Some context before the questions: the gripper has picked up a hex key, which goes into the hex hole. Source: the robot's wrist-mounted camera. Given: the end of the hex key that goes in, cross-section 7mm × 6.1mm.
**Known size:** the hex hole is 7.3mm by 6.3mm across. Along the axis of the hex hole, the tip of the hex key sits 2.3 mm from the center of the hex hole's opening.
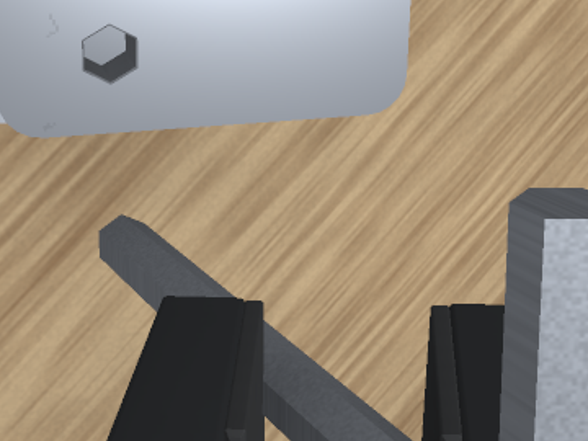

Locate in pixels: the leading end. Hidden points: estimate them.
(121, 239)
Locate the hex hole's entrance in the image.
(110, 54)
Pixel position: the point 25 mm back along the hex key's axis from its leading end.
(199, 308)
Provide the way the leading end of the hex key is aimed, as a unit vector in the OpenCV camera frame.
[-0.52, -0.20, 0.83]
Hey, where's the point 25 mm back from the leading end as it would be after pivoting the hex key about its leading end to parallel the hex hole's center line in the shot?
(156, 328)
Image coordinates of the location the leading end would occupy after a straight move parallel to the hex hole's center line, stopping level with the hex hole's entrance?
(118, 232)
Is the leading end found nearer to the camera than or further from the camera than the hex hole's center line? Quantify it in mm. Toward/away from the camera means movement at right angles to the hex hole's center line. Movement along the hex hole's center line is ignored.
22.3 mm further
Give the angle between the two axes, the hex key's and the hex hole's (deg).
12
